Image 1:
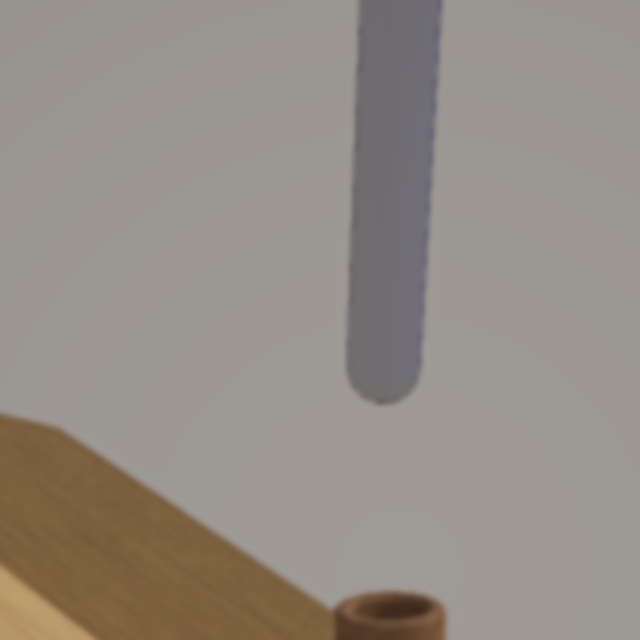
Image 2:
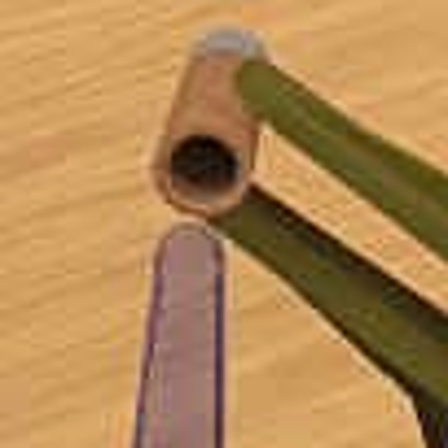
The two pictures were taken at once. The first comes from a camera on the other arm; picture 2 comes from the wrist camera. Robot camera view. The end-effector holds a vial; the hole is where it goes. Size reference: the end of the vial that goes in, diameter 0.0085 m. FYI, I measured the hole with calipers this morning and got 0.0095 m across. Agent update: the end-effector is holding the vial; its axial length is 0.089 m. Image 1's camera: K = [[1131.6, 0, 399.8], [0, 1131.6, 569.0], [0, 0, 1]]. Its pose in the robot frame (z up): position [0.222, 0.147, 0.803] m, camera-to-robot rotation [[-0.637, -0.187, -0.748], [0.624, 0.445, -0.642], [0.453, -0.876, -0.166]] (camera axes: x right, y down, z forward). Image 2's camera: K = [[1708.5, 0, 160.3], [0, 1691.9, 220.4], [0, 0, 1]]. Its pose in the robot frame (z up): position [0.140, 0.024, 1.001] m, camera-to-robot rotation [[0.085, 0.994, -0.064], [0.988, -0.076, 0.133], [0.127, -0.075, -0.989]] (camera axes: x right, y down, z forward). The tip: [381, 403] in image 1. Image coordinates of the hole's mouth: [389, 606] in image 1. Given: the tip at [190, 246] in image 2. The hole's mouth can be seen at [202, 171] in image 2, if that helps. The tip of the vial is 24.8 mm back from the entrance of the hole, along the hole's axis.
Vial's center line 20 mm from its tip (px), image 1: [390, 219]
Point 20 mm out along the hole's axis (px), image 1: [387, 442]
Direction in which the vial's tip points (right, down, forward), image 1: [-0.05, 0.95, 0.31]
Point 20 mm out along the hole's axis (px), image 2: [188, 222]
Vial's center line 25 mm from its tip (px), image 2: [185, 324]
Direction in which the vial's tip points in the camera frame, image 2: [0.04, -0.32, 0.95]
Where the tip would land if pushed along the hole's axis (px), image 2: [207, 180]
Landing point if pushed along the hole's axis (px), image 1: [384, 610]

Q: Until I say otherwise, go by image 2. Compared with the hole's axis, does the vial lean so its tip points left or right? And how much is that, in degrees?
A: Left, 4°

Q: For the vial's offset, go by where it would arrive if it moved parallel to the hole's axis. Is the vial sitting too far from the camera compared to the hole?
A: Yes

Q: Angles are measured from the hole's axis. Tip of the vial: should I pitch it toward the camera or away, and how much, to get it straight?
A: Toward, 2°

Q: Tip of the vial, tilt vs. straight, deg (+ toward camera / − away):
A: -2°

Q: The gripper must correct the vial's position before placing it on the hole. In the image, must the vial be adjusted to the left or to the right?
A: To the left

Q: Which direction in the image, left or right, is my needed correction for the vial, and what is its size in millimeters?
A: Left, 1 mm

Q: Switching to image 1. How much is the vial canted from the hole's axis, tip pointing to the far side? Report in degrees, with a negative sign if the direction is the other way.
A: 2
